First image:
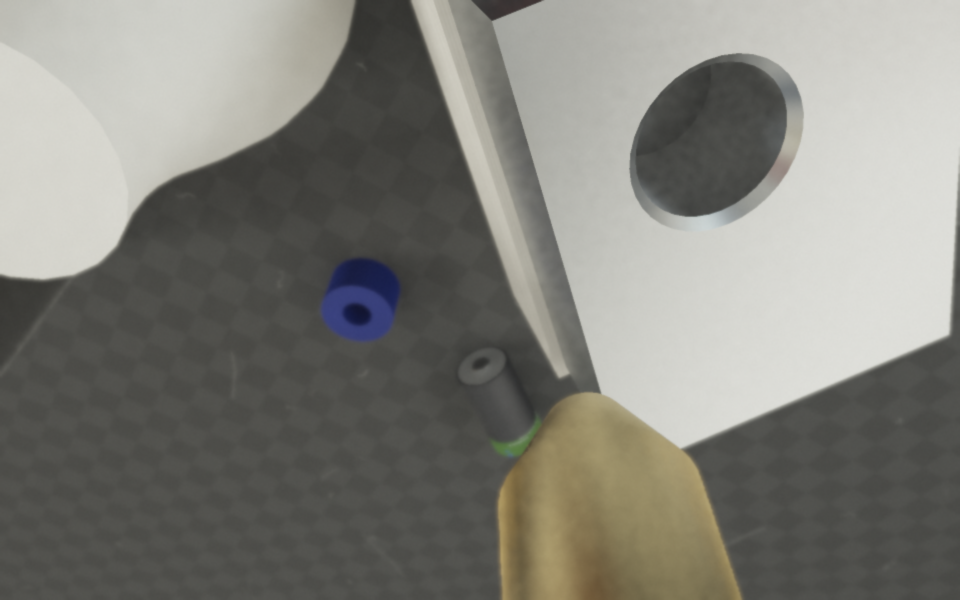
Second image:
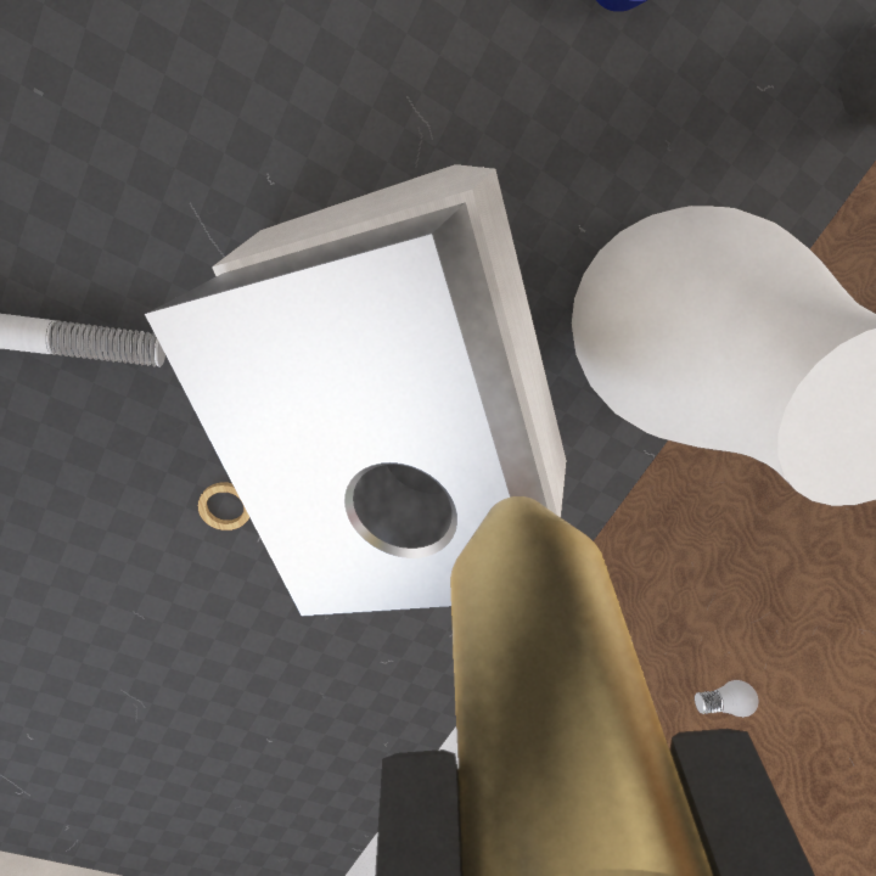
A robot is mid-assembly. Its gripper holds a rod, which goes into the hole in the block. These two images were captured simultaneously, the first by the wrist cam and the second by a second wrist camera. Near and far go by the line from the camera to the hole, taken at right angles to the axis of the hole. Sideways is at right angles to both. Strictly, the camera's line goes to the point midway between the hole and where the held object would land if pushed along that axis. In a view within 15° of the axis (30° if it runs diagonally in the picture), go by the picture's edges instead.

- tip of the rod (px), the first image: (585, 424)
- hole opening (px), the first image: (717, 147)
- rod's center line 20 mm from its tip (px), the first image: (603, 523)
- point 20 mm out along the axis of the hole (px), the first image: (779, 197)
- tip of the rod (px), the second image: (516, 520)
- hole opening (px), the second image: (399, 512)
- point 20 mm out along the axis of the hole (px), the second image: (378, 559)
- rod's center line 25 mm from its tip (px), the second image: (534, 615)
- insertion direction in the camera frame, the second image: [0.22, -0.49, 0.84]
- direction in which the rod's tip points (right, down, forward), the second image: [-0.01, -0.53, 0.85]
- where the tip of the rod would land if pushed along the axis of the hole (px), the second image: (532, 440)
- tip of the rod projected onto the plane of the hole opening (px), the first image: (522, 308)
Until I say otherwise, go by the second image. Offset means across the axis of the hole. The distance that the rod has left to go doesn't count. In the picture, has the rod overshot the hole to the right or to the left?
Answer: It has overshot to the right.
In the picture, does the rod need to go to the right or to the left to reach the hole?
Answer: It needs to go to the left.
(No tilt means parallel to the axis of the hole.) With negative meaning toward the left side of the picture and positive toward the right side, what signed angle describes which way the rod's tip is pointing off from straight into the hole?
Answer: -14°
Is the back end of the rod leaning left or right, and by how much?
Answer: Right, 14°
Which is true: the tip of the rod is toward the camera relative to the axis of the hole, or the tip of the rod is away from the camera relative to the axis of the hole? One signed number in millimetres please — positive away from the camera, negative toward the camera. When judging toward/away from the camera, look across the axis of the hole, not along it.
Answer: -36.1
